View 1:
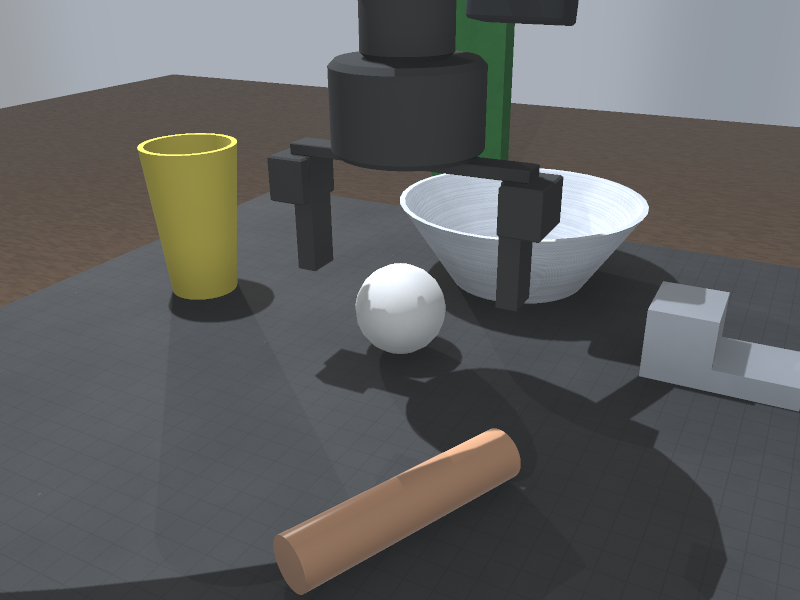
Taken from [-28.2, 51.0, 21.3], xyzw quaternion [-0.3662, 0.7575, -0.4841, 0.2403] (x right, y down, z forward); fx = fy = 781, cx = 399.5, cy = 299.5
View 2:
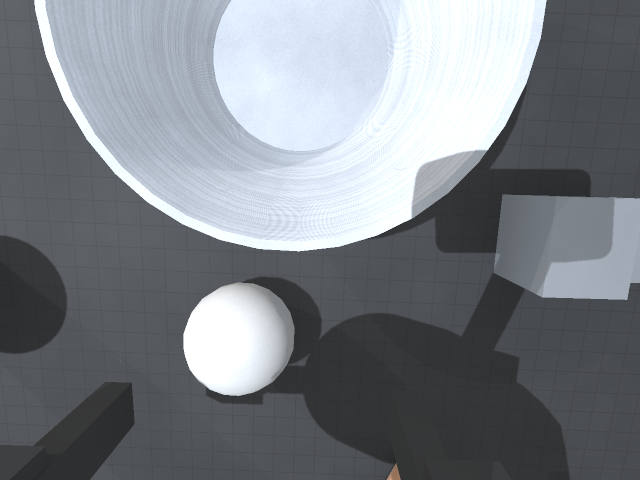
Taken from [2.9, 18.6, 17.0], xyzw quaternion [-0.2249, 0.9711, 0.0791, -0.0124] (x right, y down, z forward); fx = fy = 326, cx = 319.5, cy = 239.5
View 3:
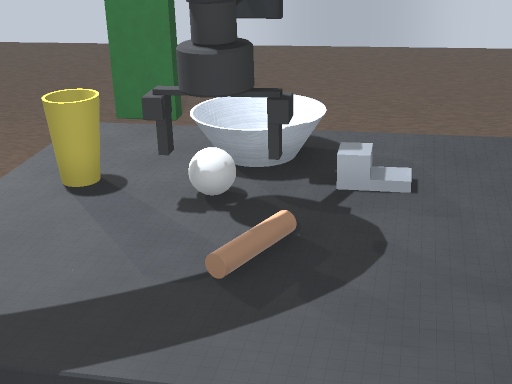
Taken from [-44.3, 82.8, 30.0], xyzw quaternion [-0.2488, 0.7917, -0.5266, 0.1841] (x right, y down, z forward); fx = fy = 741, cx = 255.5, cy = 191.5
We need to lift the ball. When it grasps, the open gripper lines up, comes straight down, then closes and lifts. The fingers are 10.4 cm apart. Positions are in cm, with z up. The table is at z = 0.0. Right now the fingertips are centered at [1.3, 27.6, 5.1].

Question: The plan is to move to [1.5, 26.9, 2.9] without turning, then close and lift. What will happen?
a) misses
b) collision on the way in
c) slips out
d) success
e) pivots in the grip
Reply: d
